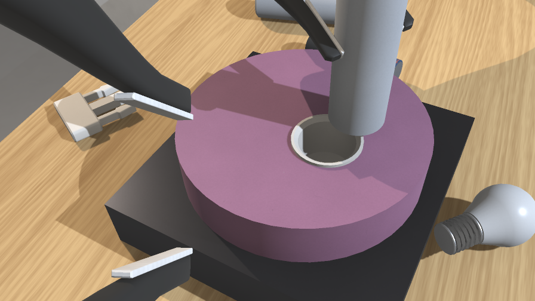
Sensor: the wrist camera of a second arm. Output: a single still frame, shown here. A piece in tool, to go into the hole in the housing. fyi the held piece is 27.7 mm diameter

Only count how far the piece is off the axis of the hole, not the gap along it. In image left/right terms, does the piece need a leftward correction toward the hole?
Yes

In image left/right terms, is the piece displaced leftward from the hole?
No

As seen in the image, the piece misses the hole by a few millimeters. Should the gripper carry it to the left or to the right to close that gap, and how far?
To the left, 12.8 mm

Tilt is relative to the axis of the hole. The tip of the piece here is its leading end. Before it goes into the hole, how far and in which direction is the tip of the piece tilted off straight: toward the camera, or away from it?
1.7° away from the camera

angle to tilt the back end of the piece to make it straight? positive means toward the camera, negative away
-1.7°

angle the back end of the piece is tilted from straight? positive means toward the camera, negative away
+1.7°

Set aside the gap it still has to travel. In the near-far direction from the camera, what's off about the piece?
It's too far from the camera.
